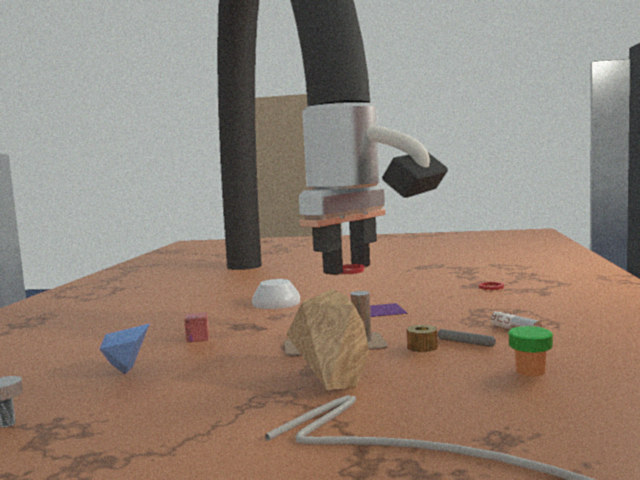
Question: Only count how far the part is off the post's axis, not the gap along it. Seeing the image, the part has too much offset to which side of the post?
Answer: The left
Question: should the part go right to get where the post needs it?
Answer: yes
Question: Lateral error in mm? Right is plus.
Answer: -10.1 mm
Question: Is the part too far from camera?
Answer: Yes
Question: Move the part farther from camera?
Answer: No
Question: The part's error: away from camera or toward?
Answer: Away from the camera.
